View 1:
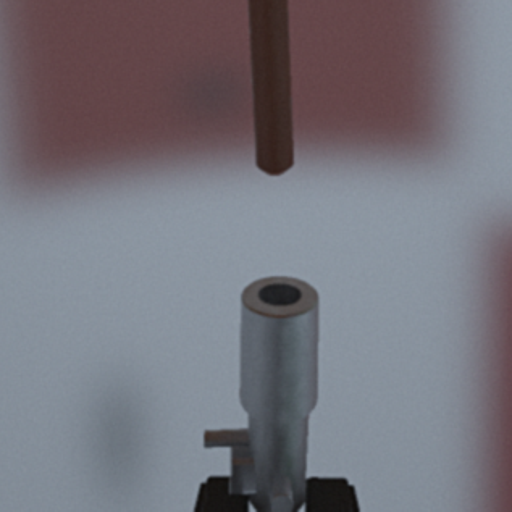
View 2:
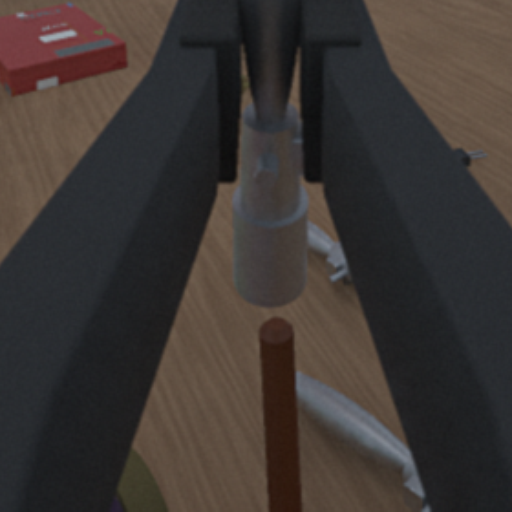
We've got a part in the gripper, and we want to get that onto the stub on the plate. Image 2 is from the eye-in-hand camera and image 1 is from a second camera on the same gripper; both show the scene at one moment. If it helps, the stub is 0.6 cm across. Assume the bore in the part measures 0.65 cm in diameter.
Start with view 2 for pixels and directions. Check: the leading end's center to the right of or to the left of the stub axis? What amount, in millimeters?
0.5 mm left
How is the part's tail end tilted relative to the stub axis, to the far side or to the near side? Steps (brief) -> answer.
If it were straight, the part would be seen about 55° from end-on
It's seen about 45° from end-on
Its tail end leans 55 - 45 = 10° to the near side, so its leading end points to the far side
Answer: near side
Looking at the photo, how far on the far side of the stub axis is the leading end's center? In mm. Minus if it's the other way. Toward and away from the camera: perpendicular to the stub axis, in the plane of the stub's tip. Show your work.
View 2: leading end at (270, 278), stub at (275, 323)
View 1: leading end at (279, 294), stub at (275, 170)
Let g be the gap along the axis, d the offset away from view 2's camera, and s the offset to the right in view 2
s ≈ -0.5 mm
In view 2 it looks 6.1 mm out along the axis: 0.8 g + 0.6 d = 6.1
In view 1 it looks 17.3 mm out along the axis: 0.87 g - 0.5 d - 0.03 s = 17.3
Solving: g = 14.6 mm, d = -9.2 mm
Answer: -9.2
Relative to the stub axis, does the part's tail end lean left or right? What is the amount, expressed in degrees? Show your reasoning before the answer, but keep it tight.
Leading end at (270, 278)
30 mm back along its center line: (270, 115)
If it were straight, that would be at (260, 96)
The difference has a component of 8.7 px right
At about 6.71 px/mm, that's 8.7 / 6.71 = 1.3 mm
Its tail end leans asin(1.3 / 30) = 2° that way, so its leading end points left
Answer: 2 deg right
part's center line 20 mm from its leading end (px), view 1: (278, 428)
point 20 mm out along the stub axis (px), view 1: (280, 283)
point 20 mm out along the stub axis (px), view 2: (270, 213)
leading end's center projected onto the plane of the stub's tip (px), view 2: (274, 363)
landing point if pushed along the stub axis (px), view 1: (276, 204)
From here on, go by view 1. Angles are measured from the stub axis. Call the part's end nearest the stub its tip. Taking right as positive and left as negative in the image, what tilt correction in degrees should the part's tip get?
-3°
